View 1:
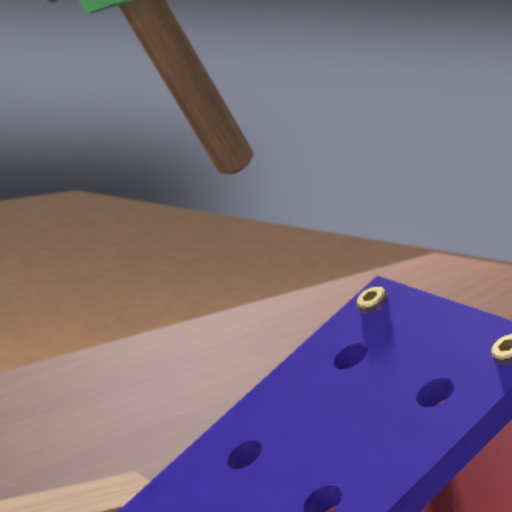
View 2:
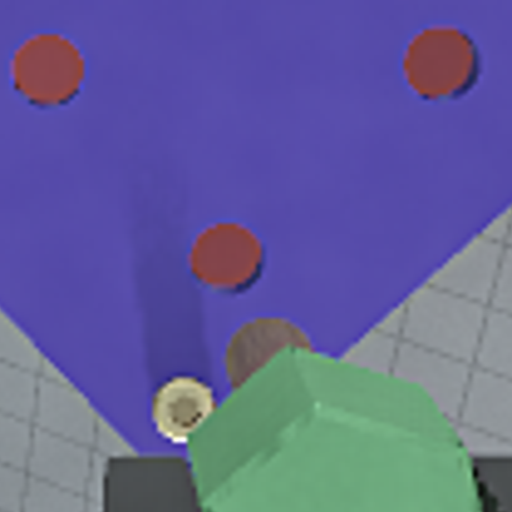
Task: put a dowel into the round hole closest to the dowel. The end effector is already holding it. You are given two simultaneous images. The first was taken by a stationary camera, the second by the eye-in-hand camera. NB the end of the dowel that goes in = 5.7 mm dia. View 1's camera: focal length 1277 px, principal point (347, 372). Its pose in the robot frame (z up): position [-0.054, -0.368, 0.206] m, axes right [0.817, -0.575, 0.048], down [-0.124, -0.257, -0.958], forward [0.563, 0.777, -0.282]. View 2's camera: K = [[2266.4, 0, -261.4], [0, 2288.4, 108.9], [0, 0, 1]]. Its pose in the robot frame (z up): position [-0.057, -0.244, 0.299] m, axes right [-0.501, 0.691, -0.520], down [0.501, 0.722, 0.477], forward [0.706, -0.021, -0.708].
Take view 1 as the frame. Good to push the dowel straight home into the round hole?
Yes. It's lined up and straight, so slide it straight in.
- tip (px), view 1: (238, 165)
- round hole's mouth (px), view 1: (350, 356)
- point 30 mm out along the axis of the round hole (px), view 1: (261, 206)
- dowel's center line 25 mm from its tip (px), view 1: (147, 11)
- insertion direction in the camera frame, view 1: [0.43, 0.71, 0.55]
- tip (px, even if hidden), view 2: (268, 357)
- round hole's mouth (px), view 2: (227, 259)
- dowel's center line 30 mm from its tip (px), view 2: (319, 479)
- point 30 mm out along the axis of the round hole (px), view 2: (258, 334)
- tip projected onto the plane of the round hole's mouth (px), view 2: (227, 260)
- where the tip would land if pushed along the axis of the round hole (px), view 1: (350, 355)
